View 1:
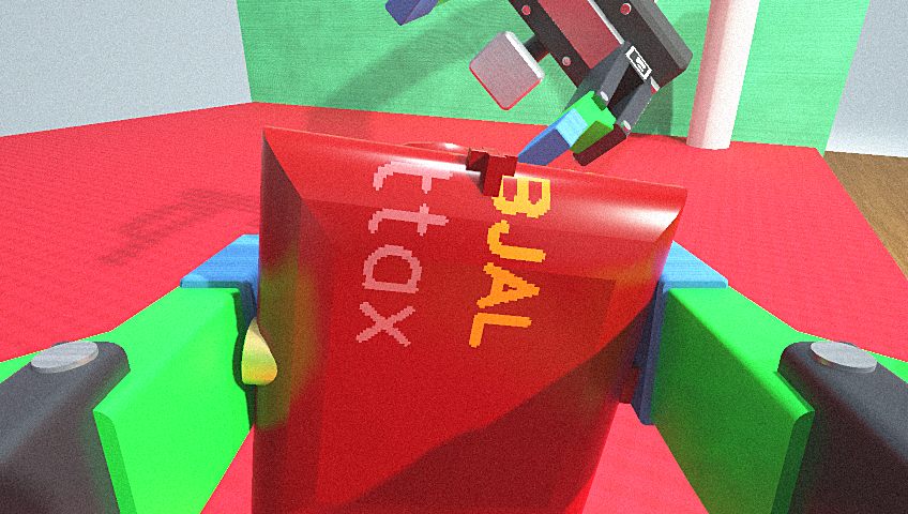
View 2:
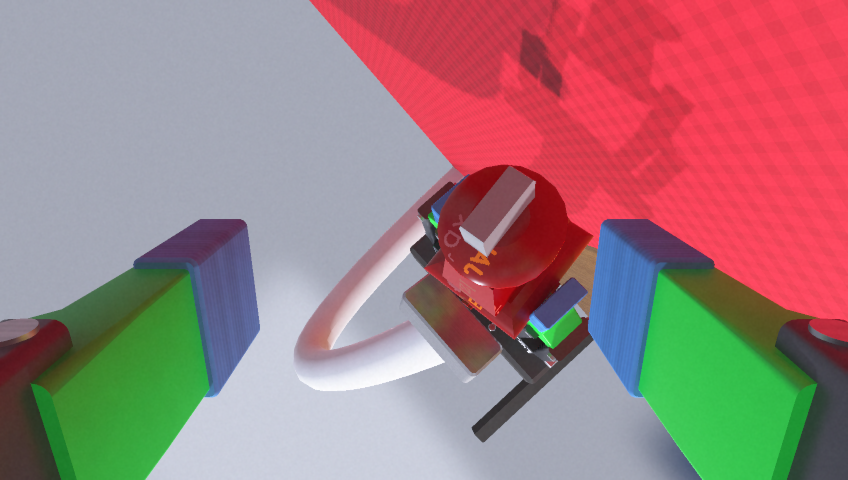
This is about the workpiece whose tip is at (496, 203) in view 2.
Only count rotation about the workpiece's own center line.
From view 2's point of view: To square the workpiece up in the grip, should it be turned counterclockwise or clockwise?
clockwise

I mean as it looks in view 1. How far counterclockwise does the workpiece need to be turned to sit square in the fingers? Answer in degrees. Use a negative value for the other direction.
9
